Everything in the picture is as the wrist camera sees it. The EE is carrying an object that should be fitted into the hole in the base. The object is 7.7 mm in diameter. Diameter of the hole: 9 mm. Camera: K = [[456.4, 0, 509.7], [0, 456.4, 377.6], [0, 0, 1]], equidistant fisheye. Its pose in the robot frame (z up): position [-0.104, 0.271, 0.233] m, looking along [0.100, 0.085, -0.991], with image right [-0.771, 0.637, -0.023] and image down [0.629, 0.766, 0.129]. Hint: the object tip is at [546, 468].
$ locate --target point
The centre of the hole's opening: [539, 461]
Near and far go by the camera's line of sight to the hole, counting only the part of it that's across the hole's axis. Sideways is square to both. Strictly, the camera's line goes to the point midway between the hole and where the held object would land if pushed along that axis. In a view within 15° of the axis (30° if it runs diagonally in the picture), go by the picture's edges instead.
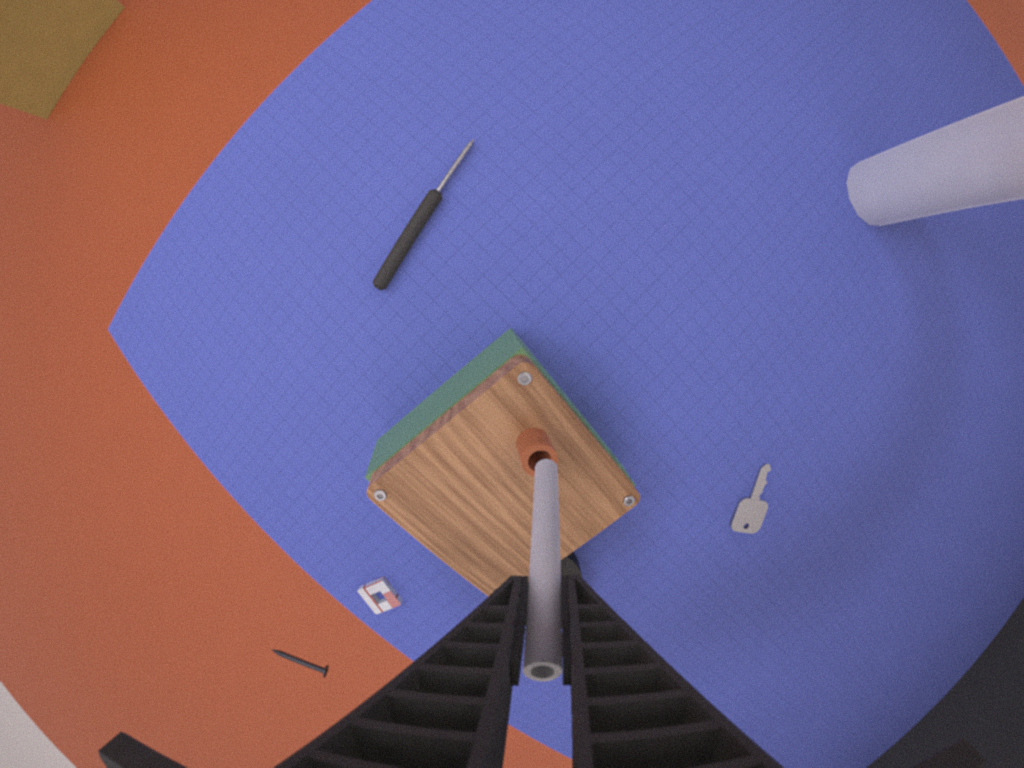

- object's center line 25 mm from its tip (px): [545, 511]
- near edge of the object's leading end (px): [542, 459]
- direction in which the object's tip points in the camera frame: [0.07, -0.33, 0.94]
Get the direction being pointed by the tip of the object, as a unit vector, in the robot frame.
[-0.17, -0.12, -0.98]
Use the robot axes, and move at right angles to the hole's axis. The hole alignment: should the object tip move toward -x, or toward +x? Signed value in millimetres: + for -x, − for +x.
-1.7
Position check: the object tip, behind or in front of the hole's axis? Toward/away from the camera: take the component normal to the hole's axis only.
in front
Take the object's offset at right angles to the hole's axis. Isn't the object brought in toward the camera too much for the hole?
Yes
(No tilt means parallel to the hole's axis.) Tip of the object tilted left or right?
Right
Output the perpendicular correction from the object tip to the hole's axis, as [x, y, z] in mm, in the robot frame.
[1.7, 1.6, -0.4]
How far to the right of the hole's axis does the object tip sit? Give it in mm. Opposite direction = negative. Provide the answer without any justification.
1.1
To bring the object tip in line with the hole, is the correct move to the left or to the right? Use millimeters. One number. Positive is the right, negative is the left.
-1.1
